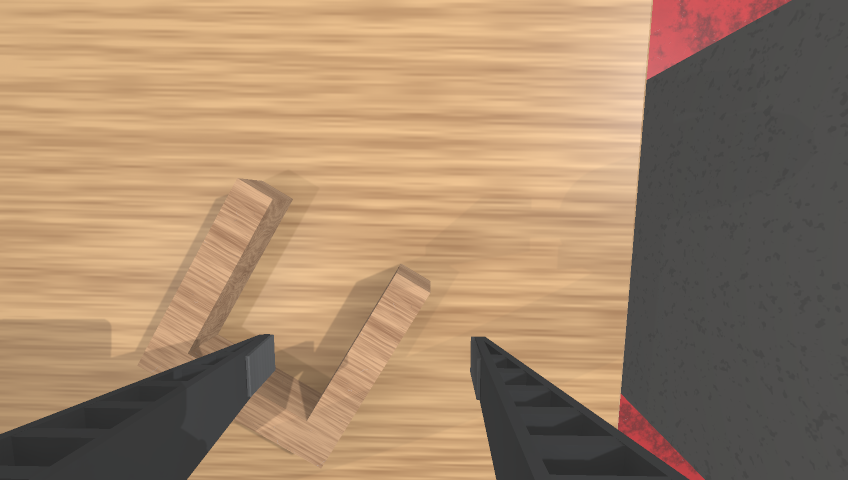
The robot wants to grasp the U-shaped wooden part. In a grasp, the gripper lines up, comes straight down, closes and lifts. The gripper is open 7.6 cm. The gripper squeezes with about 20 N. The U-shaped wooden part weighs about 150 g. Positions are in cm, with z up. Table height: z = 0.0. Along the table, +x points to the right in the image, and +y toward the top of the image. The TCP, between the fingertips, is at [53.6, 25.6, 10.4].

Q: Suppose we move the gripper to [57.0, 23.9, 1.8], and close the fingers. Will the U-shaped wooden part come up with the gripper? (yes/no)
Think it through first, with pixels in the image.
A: Open fingertips: [386, 322] and [508, 323]
Their height above the table: 1.8 cm
Way in: a finger hits the U-shaped wooden part at [383, 341].
Answer: no

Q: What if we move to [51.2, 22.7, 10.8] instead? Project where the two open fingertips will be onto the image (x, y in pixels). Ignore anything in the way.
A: [210, 429] and [406, 432]

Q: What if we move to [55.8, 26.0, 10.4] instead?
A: [330, 343] and [527, 345]
